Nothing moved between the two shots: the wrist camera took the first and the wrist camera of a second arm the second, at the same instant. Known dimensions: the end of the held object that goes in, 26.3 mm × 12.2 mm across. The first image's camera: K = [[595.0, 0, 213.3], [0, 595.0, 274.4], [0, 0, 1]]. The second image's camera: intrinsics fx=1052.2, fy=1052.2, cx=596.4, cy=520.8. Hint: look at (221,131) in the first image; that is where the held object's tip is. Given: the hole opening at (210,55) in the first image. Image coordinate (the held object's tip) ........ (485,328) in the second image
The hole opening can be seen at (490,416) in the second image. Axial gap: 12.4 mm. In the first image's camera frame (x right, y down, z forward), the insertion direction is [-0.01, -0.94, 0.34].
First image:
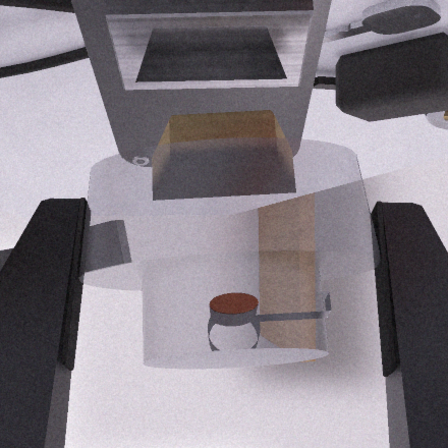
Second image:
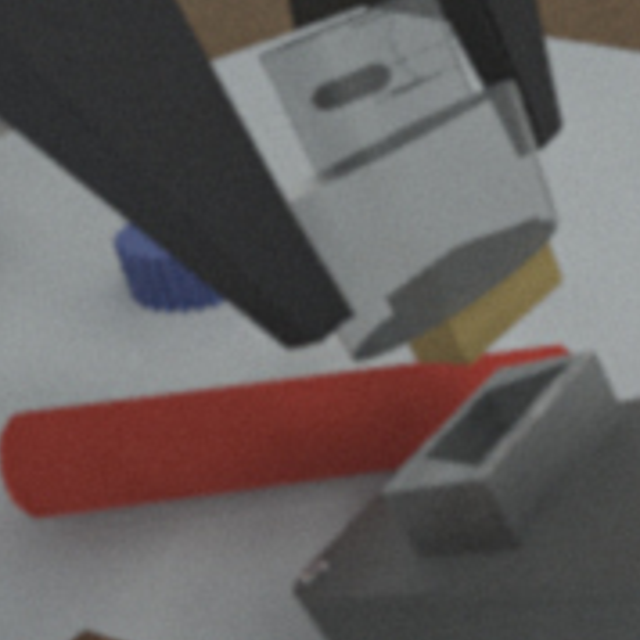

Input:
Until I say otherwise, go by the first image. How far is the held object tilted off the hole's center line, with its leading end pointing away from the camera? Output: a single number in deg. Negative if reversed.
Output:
-1.5

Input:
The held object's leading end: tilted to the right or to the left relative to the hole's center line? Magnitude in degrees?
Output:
Left, 2.3°

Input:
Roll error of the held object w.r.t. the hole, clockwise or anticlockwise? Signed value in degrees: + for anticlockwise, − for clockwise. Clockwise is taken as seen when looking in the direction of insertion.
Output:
0.0

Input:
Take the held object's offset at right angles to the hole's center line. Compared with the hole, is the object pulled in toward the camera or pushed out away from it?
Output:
Pushed out

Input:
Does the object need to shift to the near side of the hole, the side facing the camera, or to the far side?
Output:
near
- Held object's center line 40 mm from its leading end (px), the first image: (235,353)
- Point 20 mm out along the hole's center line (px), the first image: (211,153)
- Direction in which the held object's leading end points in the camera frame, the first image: [-0.05, -0.95, 0.32]
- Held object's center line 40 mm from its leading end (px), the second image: (352,27)
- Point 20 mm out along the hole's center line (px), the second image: (426,291)
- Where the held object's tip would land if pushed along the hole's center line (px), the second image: (523,405)
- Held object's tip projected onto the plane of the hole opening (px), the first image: (220,73)
